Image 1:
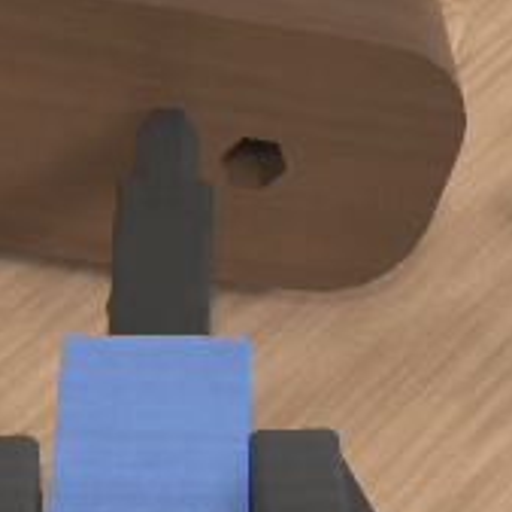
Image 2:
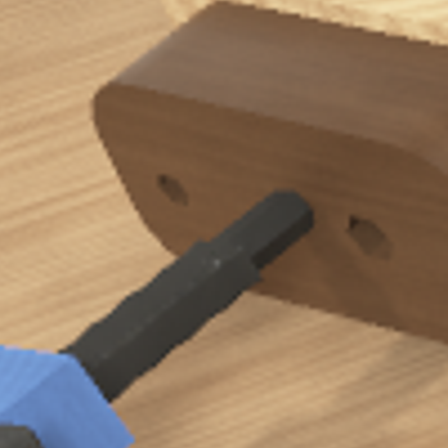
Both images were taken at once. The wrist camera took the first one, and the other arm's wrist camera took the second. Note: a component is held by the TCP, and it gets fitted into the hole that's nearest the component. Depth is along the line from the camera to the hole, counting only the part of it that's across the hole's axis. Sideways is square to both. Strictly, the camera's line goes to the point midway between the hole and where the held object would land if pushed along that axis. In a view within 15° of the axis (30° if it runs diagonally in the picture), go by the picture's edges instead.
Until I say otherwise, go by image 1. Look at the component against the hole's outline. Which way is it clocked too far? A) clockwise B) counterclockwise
B

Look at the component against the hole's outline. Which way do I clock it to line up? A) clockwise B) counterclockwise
A

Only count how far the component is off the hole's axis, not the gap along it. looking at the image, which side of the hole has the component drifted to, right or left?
left

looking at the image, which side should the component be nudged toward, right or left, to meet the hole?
right

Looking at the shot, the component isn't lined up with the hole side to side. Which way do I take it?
Right

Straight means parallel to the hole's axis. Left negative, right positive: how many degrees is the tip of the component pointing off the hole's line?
5.1°

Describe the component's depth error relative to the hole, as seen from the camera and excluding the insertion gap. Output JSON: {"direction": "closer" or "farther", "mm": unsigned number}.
{"direction": "closer", "mm": 5}

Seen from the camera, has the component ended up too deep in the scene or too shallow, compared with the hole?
Too shallow

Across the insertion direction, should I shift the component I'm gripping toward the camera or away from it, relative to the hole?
I should shift it away from the camera.
